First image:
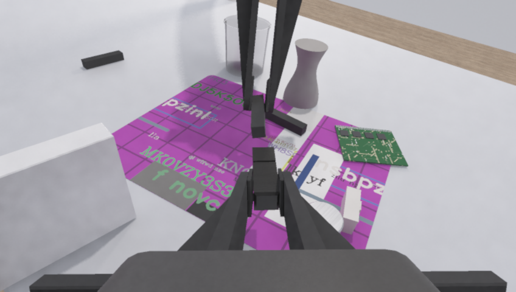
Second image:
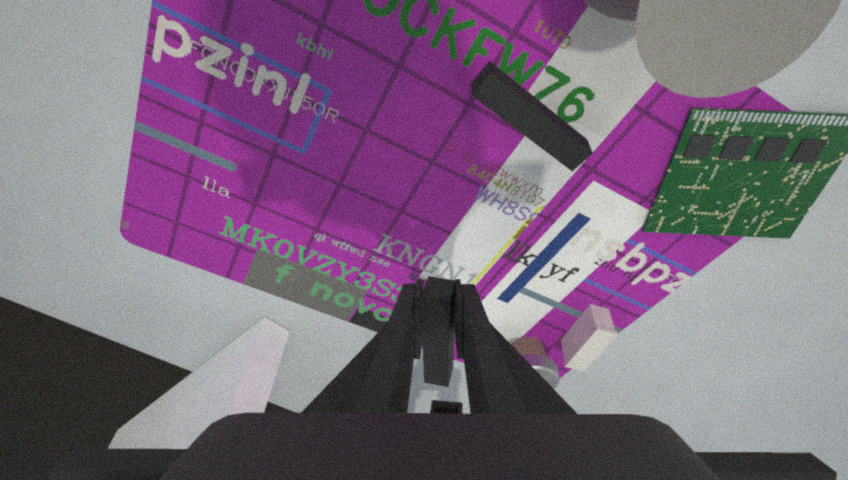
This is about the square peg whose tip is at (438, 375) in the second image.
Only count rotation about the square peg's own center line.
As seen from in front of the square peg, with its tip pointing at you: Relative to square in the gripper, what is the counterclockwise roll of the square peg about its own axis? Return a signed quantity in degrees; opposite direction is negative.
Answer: 13
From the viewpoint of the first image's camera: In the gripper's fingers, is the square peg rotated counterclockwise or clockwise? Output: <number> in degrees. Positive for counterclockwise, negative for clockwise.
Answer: 13
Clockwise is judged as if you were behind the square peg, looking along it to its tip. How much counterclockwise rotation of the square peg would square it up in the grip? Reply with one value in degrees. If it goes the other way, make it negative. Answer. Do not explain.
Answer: 13
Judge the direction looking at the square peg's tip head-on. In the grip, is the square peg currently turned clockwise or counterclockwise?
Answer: counterclockwise
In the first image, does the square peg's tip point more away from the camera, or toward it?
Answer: toward
